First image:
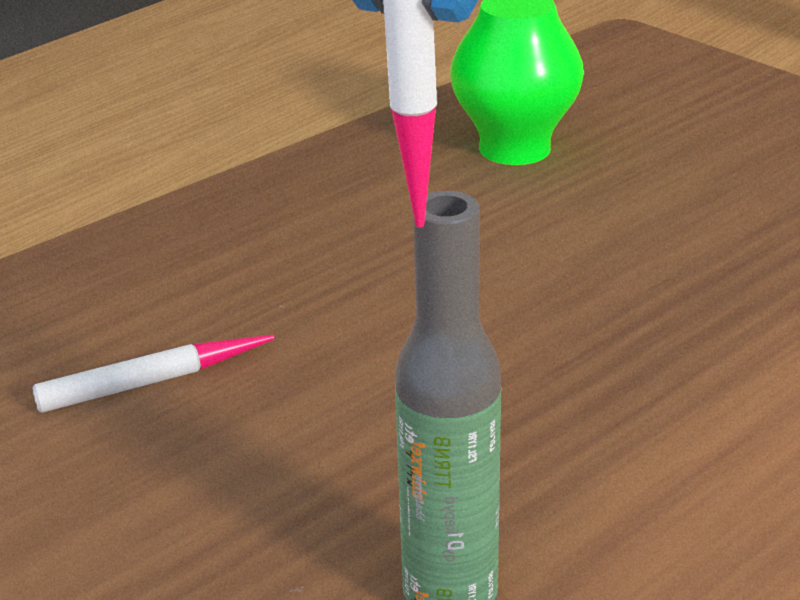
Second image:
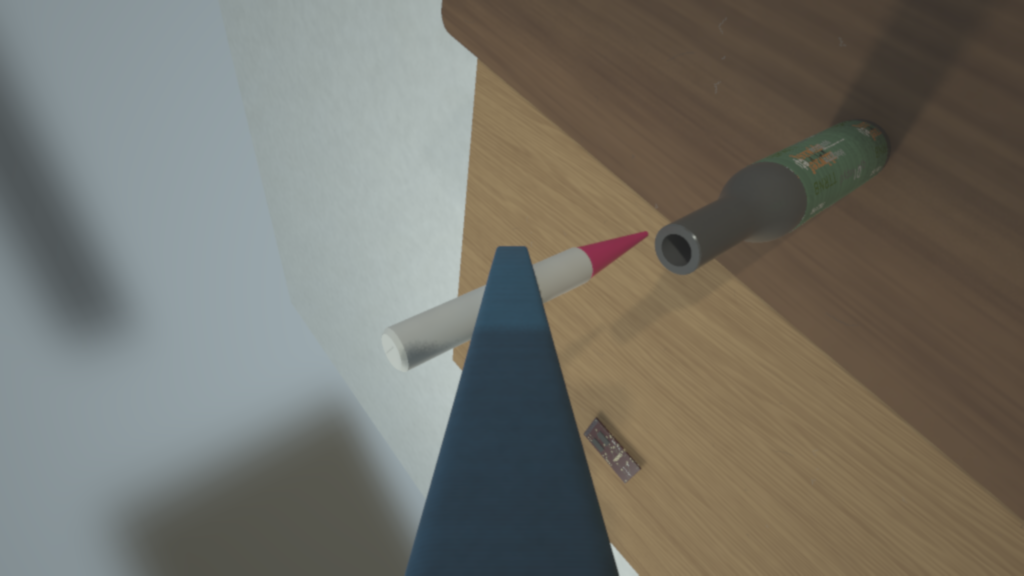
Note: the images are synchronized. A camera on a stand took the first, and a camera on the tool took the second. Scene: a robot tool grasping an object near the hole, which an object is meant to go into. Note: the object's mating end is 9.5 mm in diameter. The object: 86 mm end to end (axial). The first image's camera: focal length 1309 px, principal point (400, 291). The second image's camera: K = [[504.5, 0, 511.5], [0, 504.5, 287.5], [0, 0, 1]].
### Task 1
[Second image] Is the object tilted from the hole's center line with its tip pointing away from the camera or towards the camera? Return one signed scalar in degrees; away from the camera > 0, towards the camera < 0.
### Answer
1

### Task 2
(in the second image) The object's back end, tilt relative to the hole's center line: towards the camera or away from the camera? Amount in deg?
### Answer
towards, 1°

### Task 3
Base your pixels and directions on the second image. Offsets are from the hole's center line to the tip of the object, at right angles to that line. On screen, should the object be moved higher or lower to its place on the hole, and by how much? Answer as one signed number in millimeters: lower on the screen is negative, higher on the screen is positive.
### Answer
-8.5 mm

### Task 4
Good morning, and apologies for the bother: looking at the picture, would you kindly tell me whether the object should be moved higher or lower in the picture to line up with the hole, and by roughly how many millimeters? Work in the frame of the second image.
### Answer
Lower, by 8.5 mm

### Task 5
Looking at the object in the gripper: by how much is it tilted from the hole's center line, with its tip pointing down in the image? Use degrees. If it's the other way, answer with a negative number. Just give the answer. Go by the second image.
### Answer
1

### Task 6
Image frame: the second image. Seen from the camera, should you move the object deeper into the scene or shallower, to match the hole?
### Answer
Shallower

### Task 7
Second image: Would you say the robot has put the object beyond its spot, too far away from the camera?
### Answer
Yes

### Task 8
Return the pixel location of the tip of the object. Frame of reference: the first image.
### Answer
(419, 224)

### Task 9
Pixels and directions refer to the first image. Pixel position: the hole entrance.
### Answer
(446, 205)

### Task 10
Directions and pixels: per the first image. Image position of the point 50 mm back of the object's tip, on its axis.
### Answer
(408, 14)

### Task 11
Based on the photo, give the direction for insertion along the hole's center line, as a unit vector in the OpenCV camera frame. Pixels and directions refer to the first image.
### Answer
[0.03, 0.84, 0.54]

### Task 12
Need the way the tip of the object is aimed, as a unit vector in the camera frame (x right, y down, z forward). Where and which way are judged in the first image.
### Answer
[0.05, 0.85, 0.53]

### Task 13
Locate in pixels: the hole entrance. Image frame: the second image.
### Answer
(676, 250)

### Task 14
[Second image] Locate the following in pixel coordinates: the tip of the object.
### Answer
(646, 233)

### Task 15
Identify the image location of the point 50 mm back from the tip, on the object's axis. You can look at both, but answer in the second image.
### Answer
(522, 291)

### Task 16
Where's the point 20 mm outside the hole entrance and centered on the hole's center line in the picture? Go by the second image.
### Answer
(632, 274)

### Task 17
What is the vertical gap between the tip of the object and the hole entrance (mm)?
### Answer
0.2 mm

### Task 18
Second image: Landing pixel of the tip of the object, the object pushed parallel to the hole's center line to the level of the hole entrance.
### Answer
(646, 233)

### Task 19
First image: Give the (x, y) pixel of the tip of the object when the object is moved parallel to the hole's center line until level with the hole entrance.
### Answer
(419, 225)

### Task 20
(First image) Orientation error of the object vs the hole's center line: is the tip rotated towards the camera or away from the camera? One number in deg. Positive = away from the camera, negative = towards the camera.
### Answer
-1
